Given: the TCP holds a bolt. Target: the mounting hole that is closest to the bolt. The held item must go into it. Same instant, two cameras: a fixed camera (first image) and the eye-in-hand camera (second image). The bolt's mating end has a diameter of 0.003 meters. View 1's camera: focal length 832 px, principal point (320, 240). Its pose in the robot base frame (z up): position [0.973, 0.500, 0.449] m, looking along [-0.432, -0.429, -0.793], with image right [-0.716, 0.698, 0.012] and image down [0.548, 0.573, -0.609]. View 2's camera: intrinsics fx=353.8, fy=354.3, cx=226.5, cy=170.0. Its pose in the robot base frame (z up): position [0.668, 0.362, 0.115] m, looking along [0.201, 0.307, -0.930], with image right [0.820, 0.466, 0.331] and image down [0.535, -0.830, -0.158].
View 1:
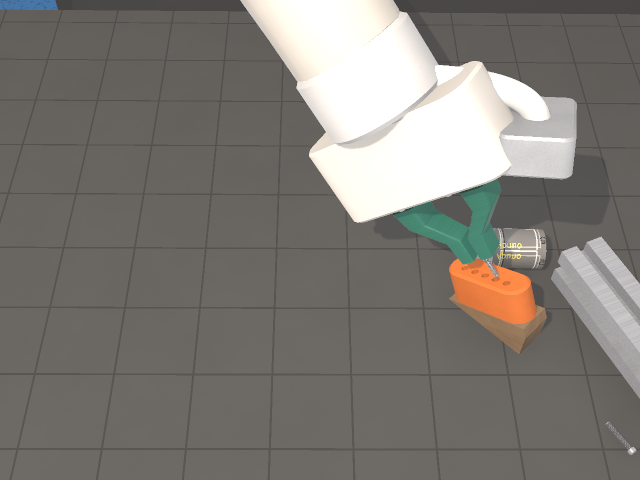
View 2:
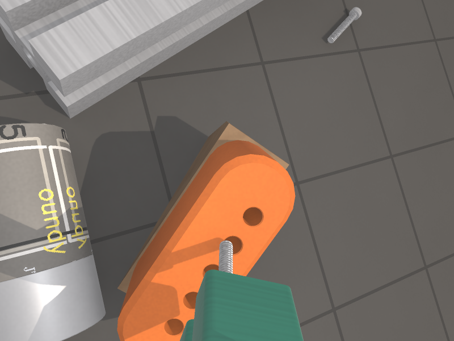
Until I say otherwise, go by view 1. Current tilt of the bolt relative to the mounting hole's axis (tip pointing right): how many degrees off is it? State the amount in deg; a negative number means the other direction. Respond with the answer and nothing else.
17

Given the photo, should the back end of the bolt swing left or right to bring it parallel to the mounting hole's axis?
Right

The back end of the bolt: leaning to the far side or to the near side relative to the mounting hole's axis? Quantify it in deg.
Far side, 10°

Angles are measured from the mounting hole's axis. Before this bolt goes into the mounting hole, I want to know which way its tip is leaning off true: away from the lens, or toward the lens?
Toward the lens

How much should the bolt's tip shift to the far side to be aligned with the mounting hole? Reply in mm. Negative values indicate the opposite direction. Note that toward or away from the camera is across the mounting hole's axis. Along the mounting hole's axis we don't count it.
-1

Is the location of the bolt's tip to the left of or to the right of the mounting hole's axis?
Right

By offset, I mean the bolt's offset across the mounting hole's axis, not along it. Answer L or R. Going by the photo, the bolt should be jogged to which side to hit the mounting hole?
L
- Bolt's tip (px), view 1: (496, 275)
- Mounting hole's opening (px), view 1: (495, 279)
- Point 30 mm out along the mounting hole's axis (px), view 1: (486, 239)
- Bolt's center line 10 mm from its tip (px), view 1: (488, 262)
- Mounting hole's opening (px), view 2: (232, 245)
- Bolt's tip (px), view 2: (226, 245)
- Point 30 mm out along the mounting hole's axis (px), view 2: (255, 334)
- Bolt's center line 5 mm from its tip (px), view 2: (225, 261)
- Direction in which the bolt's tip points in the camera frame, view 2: [0.01, -0.52, 0.85]
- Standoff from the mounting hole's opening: 1 mm
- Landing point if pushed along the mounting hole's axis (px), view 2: (225, 242)
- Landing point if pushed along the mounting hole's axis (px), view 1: (497, 277)
